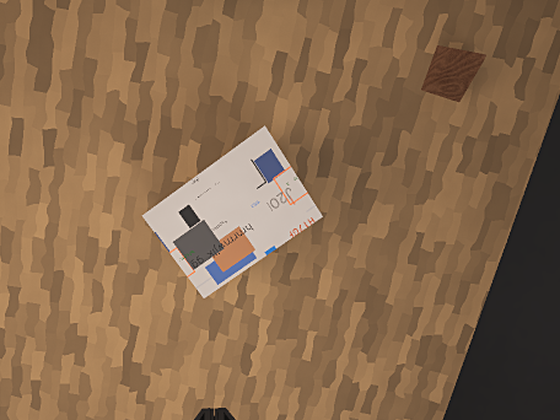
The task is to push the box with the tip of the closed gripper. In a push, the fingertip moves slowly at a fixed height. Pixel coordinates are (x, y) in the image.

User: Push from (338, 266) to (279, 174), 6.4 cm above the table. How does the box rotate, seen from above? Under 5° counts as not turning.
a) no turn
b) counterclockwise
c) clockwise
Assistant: b
